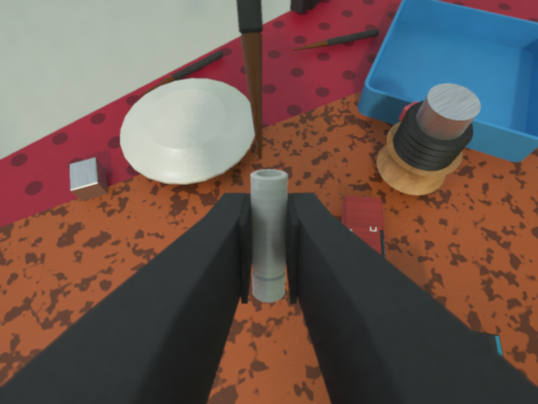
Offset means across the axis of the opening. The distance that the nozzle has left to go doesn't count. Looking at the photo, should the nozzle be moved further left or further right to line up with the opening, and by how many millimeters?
Further right, 2.7 mm
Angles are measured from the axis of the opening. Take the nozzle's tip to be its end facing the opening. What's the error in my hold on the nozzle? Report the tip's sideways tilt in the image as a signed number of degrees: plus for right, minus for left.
4°
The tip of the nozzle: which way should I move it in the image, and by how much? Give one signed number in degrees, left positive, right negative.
4°
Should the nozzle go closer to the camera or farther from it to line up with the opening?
Farther
